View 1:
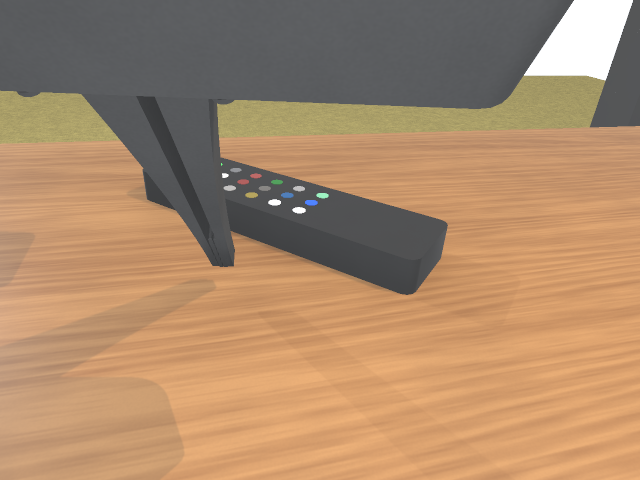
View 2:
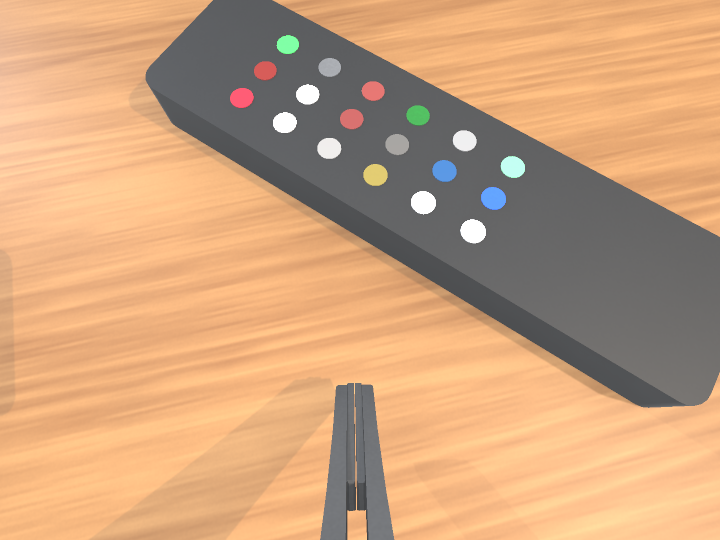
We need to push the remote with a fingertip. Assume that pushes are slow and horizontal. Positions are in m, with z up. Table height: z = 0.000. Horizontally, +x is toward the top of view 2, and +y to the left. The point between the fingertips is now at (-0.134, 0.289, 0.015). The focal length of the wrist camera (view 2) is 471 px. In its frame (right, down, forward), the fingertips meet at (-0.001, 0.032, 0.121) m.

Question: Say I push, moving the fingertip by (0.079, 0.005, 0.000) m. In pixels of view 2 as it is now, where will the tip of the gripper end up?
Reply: (337, 130)

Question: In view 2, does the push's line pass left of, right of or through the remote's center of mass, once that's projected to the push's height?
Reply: Left of it

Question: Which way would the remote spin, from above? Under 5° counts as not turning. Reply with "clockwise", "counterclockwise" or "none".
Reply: clockwise

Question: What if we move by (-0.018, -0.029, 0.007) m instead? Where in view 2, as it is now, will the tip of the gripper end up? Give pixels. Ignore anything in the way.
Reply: (479, 471)

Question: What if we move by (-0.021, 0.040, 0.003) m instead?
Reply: (187, 486)

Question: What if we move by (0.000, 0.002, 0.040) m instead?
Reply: (341, 383)
